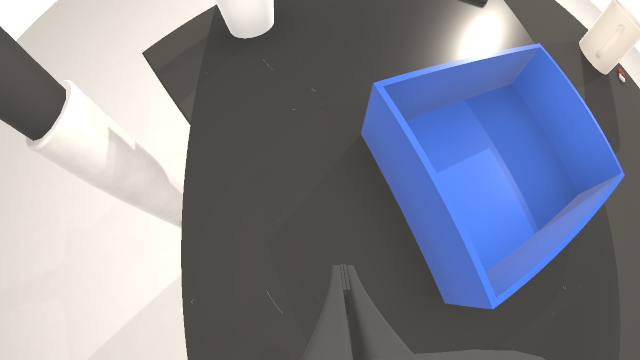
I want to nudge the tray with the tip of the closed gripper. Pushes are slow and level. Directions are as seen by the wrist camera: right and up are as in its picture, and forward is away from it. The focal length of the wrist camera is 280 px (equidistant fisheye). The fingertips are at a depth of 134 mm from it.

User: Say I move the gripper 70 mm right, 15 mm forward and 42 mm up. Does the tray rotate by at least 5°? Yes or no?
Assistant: No
